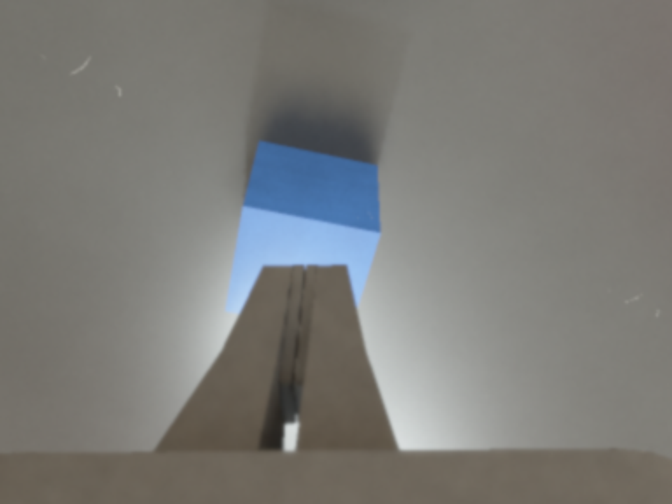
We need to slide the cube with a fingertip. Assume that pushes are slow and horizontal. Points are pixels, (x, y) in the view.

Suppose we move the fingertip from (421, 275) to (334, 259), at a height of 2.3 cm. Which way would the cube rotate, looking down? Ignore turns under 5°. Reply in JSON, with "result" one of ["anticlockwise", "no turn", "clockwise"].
{"result": "clockwise"}
